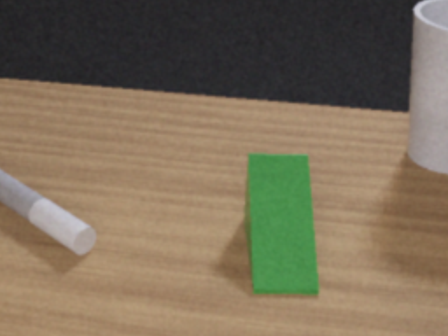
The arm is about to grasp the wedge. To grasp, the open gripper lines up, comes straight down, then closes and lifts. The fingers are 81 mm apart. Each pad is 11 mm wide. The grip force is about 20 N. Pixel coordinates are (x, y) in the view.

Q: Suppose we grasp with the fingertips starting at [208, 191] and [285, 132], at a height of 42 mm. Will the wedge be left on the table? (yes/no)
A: yes
